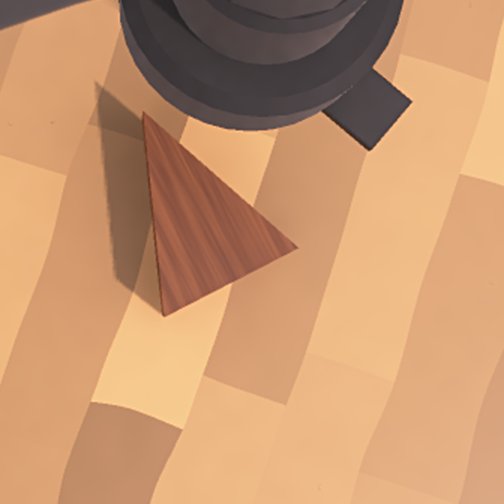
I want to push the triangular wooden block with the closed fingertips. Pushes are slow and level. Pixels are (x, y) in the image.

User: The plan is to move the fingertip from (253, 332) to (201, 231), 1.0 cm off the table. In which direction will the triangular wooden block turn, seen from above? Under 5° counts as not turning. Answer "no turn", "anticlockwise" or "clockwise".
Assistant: no turn
